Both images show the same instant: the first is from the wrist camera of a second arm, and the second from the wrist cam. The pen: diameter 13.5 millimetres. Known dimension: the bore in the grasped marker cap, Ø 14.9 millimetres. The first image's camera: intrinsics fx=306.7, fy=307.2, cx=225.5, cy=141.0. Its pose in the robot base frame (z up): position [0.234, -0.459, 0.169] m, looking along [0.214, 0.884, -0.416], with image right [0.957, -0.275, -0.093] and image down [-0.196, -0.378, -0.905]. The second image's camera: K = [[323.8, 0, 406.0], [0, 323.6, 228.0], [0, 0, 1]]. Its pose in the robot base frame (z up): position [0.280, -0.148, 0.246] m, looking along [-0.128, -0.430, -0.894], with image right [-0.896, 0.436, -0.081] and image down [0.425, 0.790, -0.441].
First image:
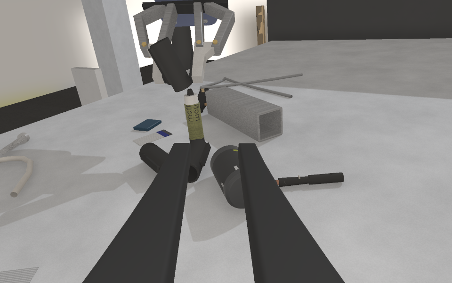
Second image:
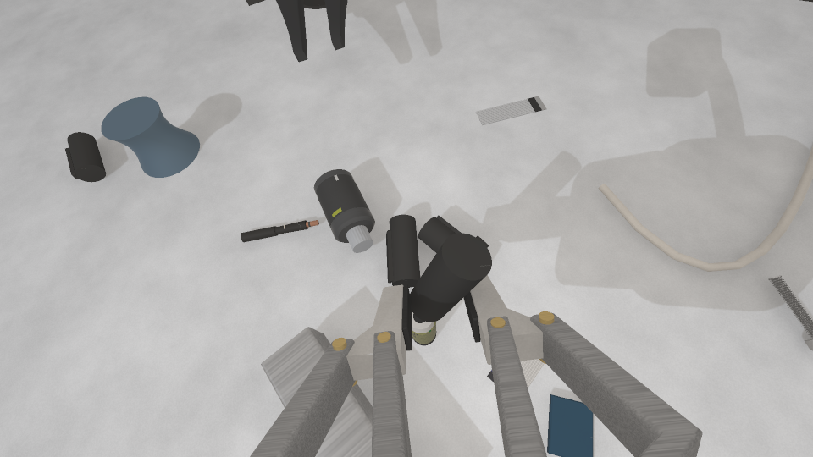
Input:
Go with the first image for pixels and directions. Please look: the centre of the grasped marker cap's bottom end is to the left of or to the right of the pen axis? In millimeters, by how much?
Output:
left, 5 mm

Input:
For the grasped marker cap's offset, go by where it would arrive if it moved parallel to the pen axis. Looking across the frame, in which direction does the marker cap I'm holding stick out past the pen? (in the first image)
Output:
To the left.

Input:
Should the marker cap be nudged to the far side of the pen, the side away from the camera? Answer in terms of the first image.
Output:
Yes

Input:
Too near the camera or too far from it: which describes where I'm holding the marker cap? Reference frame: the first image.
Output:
Too near the camera.

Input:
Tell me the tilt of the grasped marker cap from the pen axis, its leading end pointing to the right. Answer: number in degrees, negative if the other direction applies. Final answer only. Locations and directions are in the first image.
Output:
20
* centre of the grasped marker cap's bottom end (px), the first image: (183, 87)
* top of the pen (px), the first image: (189, 89)
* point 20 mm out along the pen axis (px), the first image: (186, 67)
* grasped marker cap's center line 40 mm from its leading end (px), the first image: (161, 46)
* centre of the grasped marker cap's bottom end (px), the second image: (428, 302)
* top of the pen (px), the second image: (419, 313)
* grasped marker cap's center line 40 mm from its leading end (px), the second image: (462, 261)
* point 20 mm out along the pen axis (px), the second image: (417, 303)
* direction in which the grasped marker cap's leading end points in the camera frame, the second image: [-0.24, 0.54, 0.81]
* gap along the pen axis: 3 mm
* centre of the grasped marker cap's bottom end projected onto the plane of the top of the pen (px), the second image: (428, 303)
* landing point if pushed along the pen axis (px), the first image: (184, 90)
